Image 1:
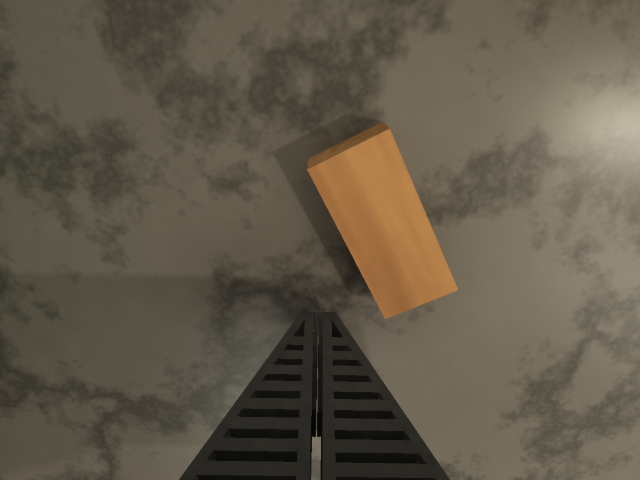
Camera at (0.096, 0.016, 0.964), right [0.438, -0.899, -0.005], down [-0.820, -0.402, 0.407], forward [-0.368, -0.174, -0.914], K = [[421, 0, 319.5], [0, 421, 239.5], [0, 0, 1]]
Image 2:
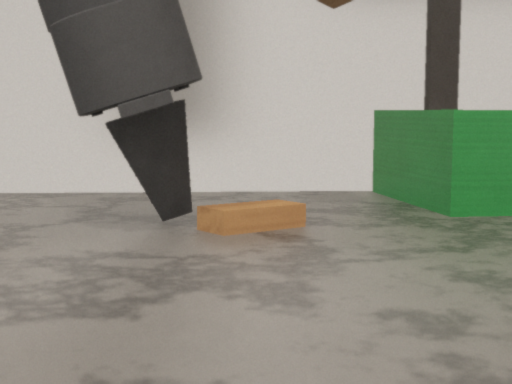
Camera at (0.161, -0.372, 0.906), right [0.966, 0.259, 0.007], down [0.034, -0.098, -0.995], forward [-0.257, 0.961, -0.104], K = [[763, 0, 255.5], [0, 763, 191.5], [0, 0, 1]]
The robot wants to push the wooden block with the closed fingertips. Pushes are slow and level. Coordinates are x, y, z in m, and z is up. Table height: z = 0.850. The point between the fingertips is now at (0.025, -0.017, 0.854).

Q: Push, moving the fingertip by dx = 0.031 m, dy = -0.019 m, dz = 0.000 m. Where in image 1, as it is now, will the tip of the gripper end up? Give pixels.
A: (421, 272)

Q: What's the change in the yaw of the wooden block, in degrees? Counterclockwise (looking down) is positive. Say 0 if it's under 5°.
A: 40
